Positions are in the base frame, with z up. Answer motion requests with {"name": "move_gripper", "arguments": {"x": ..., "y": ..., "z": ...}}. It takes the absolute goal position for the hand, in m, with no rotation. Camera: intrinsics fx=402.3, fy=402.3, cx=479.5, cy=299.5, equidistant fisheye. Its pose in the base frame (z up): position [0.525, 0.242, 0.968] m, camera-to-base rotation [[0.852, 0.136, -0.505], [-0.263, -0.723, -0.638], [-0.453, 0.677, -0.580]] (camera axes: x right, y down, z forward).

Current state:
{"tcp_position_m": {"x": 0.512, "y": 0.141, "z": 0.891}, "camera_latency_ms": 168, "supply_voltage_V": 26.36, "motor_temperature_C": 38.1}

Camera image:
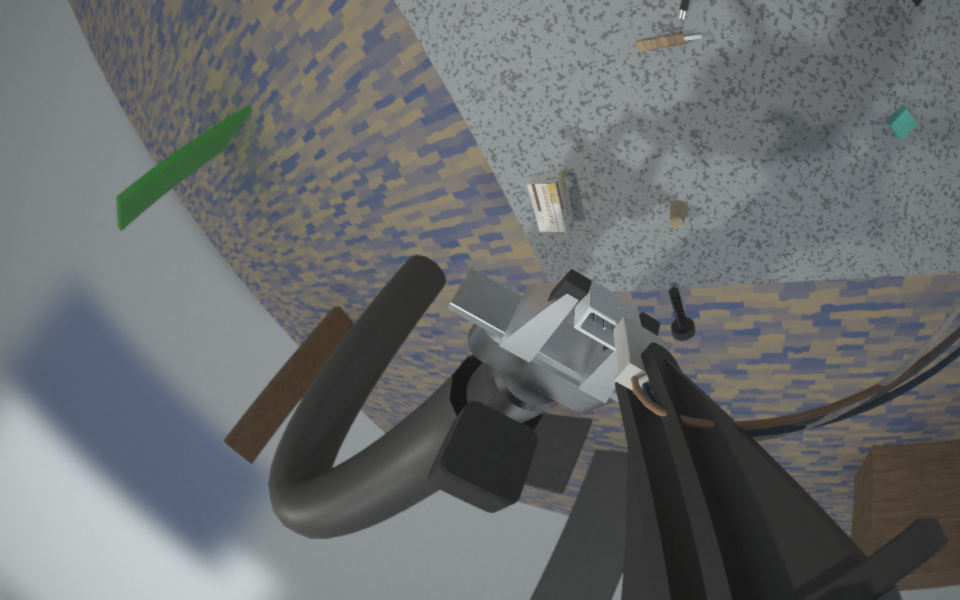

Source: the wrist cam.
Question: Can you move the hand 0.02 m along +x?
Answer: {"name": "move_gripper", "arguments": {"x": 0.532, "y": 0.141, "z": 0.891}}
